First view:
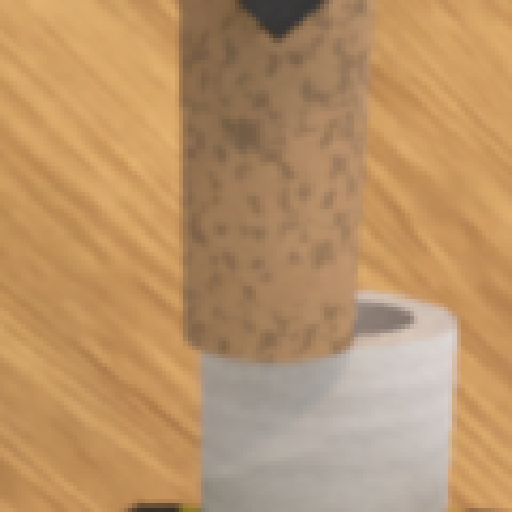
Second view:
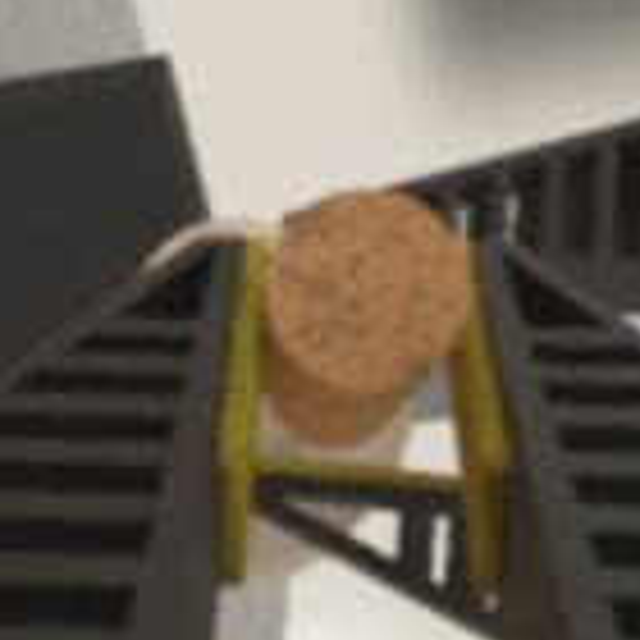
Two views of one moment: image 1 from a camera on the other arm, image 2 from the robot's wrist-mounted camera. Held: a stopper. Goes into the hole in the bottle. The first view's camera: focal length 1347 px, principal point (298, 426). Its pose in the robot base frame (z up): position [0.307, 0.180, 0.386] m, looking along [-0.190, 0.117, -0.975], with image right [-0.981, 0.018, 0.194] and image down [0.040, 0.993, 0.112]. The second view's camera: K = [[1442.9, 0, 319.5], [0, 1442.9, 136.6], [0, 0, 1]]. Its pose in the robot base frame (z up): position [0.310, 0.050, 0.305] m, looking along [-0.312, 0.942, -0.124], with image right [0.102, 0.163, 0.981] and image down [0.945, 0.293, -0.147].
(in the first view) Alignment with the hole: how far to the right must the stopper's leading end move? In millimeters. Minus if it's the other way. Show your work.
Leading end at (268, 338), hole at (327, 315)
Gap along the axis ≈ 0.3 mm
Pushed straight in, it lands at (268, 343)
Its miss has a component of 58.4 px to the left
Scale that way ≈ 12.78 px/mm
Offset = 58.4 / 12.78 = 4.6 mm
Final answer: 4.6
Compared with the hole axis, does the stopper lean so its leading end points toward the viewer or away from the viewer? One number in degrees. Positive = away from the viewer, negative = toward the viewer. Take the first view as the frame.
1
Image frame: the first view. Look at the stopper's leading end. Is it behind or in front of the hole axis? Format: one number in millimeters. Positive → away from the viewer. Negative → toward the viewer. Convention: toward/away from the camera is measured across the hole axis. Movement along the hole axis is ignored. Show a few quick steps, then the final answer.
Leading end at (268, 338), hole at (327, 315)
Gap along the axis ≈ 0.3 mm
Pushed straight in, it lands at (268, 343)
Its miss has a component of 28.2 px toward the viewer
Scale that way ≈ 2.94 px/mm
Offset = 28.2 / 2.94 = 9.6 mm
Final answer: -9.6
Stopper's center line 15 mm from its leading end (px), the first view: (273, 135)
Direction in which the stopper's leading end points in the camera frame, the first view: [-0.03, 0.95, 0.32]
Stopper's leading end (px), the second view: (333, 381)
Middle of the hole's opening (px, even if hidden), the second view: (237, 323)
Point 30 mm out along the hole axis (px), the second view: (226, 247)
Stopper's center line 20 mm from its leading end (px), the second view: (348, 340)
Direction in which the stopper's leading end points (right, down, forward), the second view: [-0.05, 0.32, 0.94]
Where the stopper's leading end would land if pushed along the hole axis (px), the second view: (333, 381)
